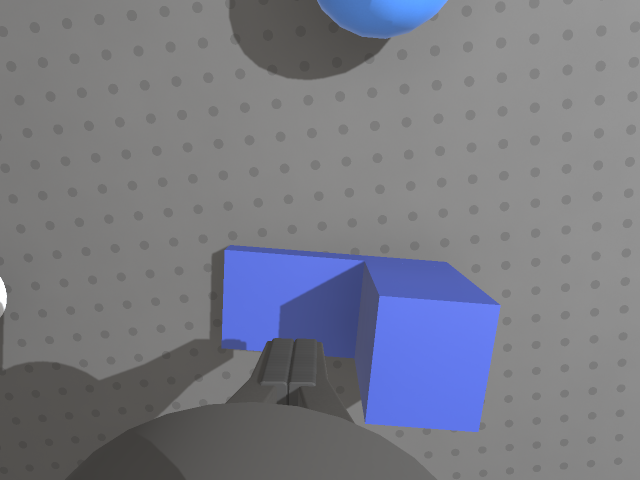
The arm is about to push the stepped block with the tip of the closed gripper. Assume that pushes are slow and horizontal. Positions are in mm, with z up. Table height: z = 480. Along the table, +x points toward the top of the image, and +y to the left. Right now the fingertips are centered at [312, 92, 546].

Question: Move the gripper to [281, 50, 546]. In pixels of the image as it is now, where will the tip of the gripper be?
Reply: [387, 416]

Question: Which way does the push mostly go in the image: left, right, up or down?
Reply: right

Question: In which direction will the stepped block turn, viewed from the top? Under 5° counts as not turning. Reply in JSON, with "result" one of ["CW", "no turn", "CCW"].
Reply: {"result": "CCW"}

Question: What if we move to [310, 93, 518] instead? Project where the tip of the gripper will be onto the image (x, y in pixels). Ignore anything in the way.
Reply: [296, 330]

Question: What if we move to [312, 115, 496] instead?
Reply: [259, 309]

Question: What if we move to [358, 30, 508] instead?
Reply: [419, 232]

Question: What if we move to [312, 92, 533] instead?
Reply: [296, 340]

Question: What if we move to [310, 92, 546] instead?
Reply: [294, 356]

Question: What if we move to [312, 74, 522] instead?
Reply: [334, 329]

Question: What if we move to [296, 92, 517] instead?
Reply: [298, 354]

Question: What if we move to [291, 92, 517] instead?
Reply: [299, 363]
